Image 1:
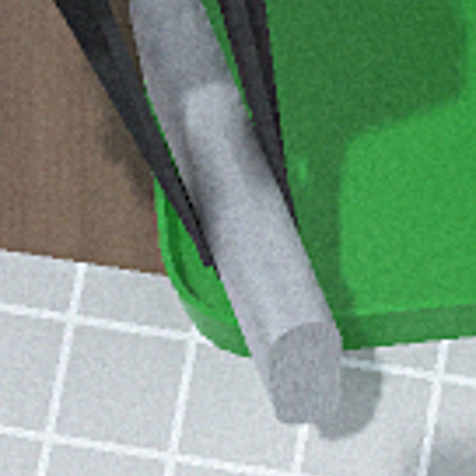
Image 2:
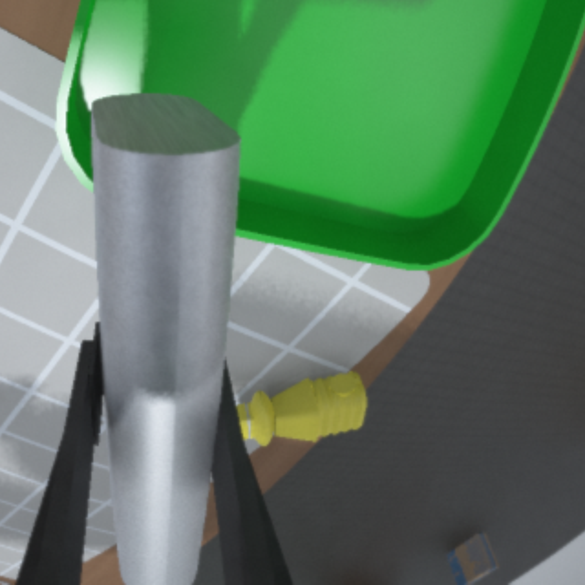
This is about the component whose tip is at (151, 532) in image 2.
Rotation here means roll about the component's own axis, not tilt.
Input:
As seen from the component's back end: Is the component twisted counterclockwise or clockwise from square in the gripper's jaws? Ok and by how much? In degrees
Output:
Counterclockwise, 8 degrees
